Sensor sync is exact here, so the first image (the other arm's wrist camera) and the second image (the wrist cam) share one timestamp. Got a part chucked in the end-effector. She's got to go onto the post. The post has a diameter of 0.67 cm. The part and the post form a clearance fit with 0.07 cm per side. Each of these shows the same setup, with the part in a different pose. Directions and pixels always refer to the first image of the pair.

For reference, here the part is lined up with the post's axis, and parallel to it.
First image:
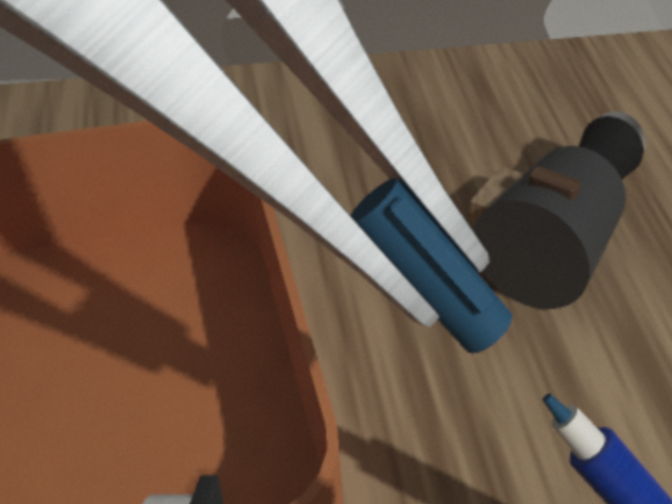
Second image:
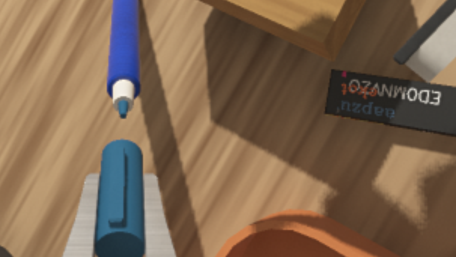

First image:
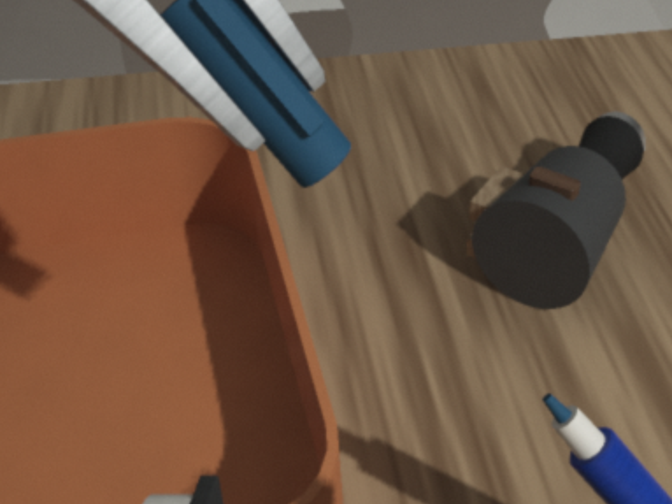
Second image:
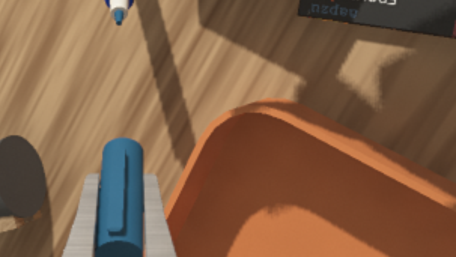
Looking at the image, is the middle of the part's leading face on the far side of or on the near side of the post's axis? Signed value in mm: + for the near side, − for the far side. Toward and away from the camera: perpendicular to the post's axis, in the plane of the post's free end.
+0.6

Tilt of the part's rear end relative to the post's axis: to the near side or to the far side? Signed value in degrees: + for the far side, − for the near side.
-3

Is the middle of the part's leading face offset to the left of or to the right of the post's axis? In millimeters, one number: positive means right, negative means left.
-1.7

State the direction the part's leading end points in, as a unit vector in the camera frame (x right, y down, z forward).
[0.59, 0.65, 0.48]

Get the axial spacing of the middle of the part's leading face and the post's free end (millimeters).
58.9
